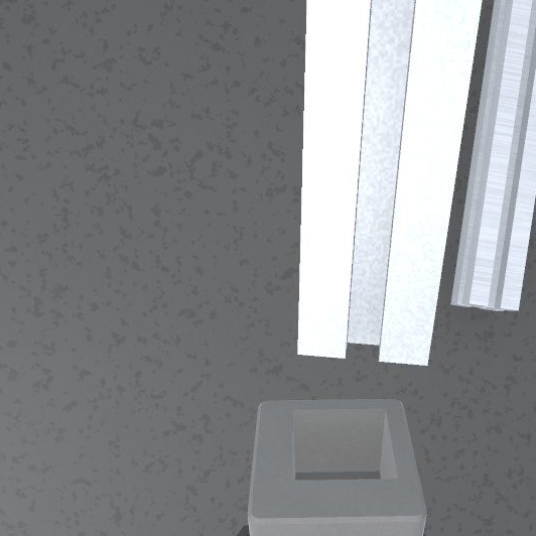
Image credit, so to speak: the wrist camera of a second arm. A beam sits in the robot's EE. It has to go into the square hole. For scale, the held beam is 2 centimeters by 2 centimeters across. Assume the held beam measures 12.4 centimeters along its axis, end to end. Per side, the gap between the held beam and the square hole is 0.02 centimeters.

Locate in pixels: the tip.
[364, 332]
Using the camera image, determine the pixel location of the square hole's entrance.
[342, 441]
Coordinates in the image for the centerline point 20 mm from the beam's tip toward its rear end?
[374, 214]
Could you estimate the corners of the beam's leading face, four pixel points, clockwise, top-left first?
[312, 305], [420, 313], [427, 365], [297, 354]
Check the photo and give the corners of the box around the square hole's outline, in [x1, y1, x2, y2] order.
[291, 408, 398, 480]
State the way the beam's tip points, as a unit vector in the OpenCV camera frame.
[-0.04, 0.88, 0.46]
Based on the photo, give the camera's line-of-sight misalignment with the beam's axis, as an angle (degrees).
65
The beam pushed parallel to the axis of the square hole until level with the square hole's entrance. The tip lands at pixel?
[357, 456]
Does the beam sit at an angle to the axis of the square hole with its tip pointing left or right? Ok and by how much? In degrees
2 degrees left
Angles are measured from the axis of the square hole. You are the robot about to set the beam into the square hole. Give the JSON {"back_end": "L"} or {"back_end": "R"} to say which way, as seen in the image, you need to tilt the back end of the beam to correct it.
{"back_end": "L"}
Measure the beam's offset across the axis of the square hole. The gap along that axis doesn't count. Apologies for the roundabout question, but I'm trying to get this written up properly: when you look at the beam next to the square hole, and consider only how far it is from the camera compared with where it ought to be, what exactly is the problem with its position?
It's too close to the camera
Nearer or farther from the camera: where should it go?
farther
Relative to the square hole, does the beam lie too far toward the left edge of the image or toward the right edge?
It lies too far toward the right edge.
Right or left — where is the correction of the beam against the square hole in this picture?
Left
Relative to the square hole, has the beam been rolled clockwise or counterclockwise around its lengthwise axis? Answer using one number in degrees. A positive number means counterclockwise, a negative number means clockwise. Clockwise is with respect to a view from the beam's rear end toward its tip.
-8
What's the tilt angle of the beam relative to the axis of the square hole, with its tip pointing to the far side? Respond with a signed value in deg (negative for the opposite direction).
-8
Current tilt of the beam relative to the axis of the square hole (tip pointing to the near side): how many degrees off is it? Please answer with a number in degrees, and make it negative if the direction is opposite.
8
